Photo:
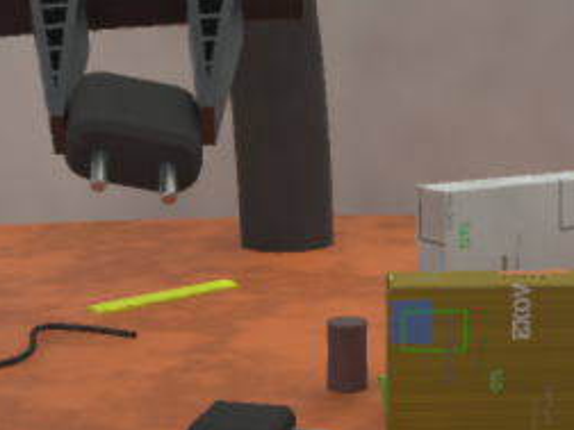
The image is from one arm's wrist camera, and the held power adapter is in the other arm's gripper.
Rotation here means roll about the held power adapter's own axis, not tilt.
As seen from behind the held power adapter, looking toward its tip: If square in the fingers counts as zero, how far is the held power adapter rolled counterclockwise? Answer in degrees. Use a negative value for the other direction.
17
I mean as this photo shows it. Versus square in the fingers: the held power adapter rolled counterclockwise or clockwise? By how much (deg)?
clockwise, 17°
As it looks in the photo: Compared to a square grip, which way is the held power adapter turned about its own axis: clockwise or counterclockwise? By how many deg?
clockwise, 17°
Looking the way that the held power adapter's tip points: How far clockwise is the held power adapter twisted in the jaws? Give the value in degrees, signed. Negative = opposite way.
-17
